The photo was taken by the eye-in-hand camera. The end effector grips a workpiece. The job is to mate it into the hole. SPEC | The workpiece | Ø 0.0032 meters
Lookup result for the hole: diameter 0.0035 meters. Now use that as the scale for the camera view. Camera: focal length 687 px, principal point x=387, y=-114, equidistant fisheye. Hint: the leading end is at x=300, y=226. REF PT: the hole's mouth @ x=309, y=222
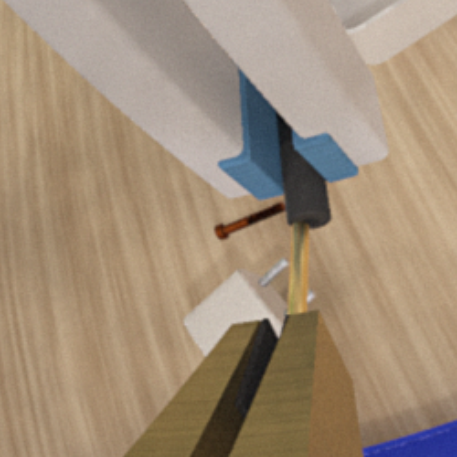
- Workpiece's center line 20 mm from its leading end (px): x=297, y=311
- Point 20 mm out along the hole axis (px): x=323, y=324
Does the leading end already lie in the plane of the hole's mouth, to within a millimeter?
Yes
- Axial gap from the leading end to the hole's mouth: 0.6 mm
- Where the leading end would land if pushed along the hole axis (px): x=300, y=223
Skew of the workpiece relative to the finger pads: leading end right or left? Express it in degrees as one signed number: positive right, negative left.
0
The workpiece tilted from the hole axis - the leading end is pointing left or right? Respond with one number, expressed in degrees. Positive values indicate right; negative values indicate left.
6
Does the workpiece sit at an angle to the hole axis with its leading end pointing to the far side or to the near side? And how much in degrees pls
Far side, 21 degrees
